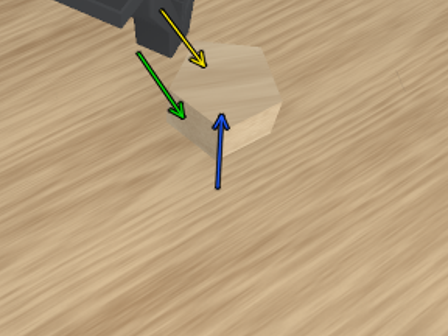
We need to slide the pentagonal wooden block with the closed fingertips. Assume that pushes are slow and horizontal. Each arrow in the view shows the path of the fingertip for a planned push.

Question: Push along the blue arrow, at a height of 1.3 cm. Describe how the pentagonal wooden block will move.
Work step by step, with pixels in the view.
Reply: The push goes from [217, 187] to [221, 115].
In the view, it goes mostly up.
The center of mass is at [222, 97]. Projected to the push's height, it's at [223, 92].
The push's line passes through the center of mass.
Pushing up, through the center of mass, slides it with almost no turn.
Answer: It slides along with almost no turn.
